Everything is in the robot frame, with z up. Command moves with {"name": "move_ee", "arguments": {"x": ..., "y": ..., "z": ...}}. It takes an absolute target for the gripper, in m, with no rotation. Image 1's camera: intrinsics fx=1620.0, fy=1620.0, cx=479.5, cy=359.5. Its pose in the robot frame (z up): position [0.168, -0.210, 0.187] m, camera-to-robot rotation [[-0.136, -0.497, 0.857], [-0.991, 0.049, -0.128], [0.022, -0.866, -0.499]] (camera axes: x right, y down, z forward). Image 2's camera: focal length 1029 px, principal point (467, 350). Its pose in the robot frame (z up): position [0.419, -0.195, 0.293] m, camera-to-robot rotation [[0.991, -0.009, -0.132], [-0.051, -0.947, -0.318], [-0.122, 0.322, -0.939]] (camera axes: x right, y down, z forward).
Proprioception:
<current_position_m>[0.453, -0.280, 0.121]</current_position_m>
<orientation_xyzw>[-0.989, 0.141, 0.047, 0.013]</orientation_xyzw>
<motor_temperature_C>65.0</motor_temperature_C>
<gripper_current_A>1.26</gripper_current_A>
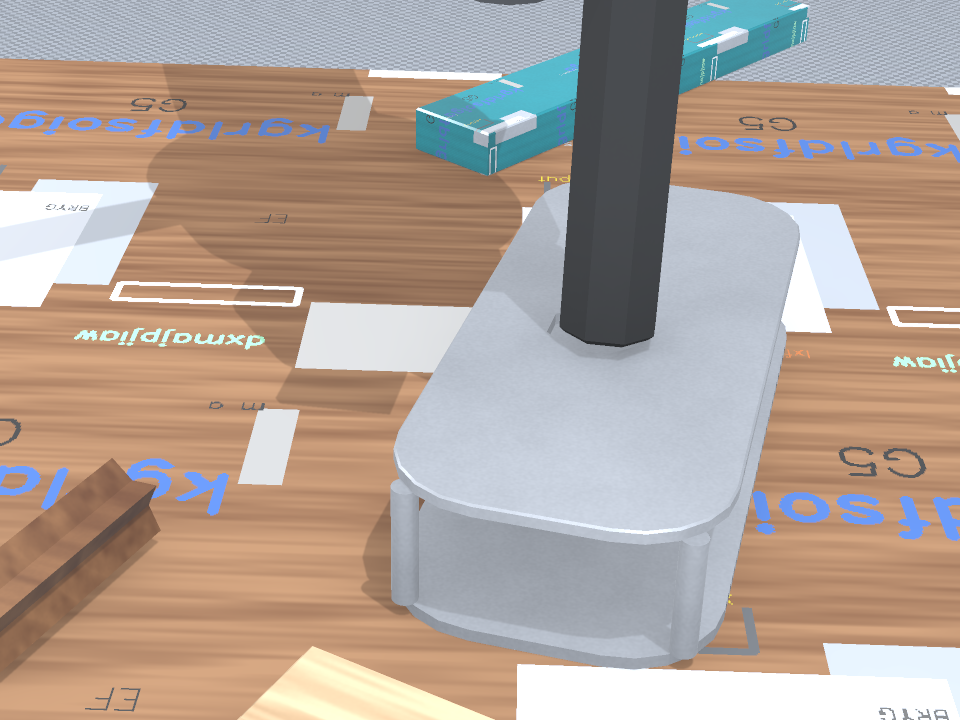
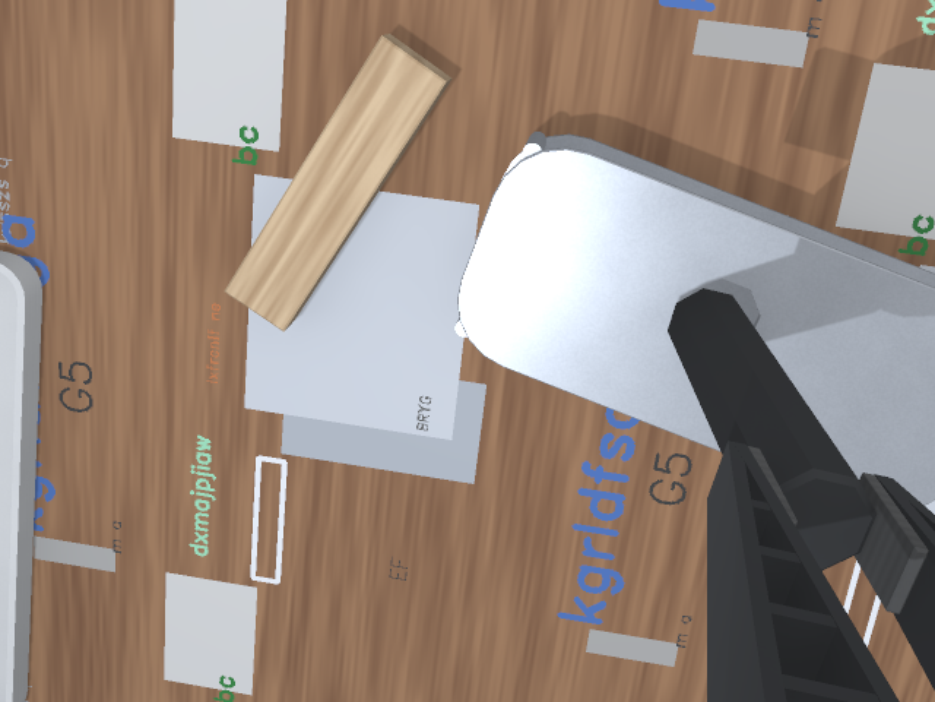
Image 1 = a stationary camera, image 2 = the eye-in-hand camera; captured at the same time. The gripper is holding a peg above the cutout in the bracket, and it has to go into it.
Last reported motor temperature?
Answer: 65.0 C
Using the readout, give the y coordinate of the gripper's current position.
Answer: -0.280
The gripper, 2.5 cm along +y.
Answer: {"name": "move_ee", "arguments": {"x": 0.453, "y": -0.255, "z": 0.121}}
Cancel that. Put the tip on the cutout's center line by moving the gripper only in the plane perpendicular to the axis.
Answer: {"name": "move_ee", "arguments": {"x": 0.457, "y": -0.279, "z": 0.121}}
